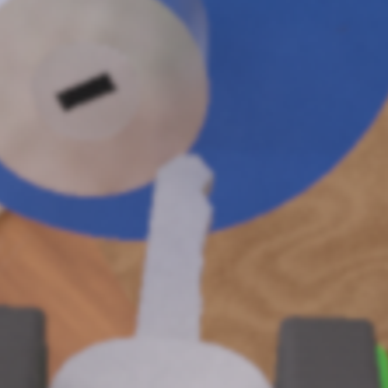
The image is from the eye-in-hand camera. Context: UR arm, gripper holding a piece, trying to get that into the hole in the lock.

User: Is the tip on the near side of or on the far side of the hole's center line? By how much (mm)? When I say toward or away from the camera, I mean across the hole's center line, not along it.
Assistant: Far side, 3.9 mm
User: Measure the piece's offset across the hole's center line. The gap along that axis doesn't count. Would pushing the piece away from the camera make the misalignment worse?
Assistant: Yes
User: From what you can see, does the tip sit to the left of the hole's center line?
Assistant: No
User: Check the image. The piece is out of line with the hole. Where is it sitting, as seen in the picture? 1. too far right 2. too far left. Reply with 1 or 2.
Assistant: 1
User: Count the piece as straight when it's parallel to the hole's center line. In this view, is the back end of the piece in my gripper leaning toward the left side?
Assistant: Yes
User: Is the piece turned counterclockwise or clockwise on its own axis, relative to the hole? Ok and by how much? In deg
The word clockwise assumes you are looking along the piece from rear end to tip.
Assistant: Clockwise, 27 deg
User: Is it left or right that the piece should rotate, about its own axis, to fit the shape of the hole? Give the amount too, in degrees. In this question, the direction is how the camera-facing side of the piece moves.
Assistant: Left, 27 deg
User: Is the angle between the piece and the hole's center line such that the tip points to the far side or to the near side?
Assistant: Near side
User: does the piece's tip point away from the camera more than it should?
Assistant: no
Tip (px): [188, 163]
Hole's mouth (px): [85, 92]
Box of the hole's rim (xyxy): [53, 70, 118, 112]
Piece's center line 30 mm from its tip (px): [168, 350]
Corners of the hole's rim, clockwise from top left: [53, 93], [107, 70], [118, 90], [64, 112]
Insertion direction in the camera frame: [0.02, -0.68, 0.74]
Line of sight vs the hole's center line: 30 deg
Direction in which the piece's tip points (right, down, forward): [0.08, -0.74, 0.67]
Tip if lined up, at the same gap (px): [81, 125]
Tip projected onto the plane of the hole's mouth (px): [188, 129]
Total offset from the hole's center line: 12.6 mm
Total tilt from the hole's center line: 6 deg
